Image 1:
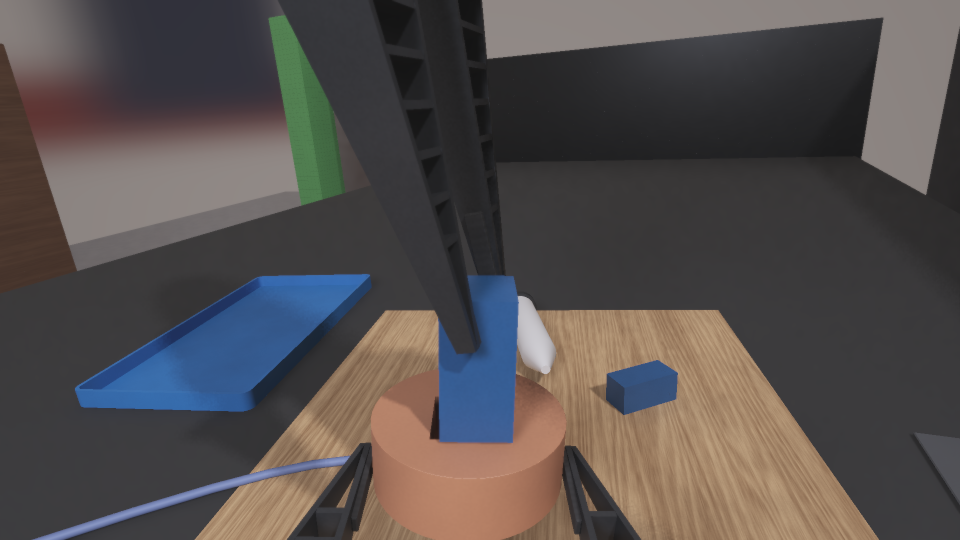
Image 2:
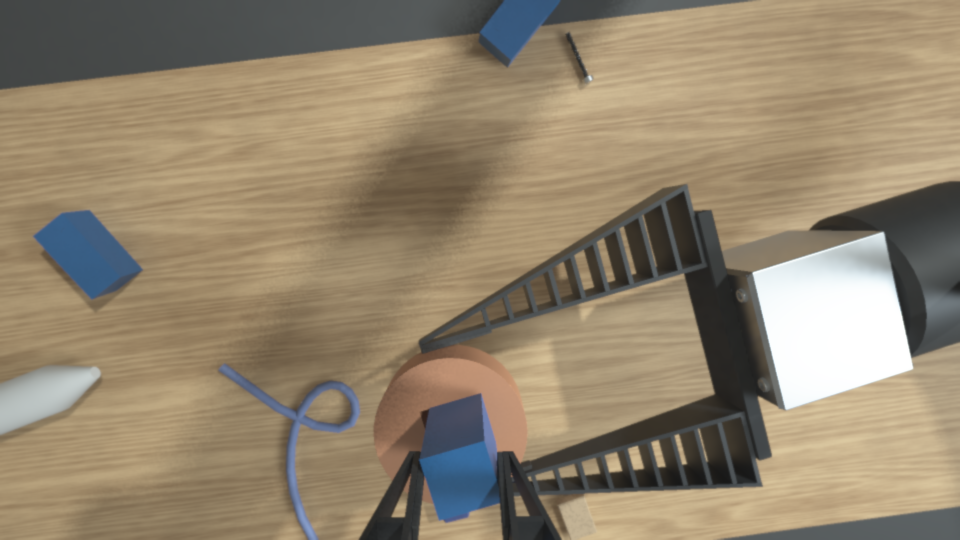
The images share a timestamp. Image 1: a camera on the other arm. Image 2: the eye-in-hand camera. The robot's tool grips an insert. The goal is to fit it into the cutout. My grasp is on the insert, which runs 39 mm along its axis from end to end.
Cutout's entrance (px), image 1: (469, 417)
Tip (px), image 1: (476, 420)
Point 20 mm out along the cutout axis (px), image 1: (471, 352)
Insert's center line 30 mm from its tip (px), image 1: (477, 319)
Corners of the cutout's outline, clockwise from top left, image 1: (435, 396), (505, 397), (509, 440), (429, 439)
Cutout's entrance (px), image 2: (456, 430)
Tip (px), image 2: (463, 425)
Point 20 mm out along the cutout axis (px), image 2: (453, 456)
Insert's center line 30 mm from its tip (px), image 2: (462, 466)
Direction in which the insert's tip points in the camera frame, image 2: [-0.02, -0.11, 0.99]
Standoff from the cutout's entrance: 0.9 mm
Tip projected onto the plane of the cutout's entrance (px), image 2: (463, 424)
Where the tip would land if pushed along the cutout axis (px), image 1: (476, 423)
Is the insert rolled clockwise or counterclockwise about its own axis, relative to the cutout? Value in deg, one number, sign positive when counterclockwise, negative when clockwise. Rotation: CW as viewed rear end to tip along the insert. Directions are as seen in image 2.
0
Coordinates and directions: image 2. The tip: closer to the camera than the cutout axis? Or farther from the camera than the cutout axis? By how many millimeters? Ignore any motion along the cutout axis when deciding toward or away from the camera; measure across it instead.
Closer, 2.7 mm
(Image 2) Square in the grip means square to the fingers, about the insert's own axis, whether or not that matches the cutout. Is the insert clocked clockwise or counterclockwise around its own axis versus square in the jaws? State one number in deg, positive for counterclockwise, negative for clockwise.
17
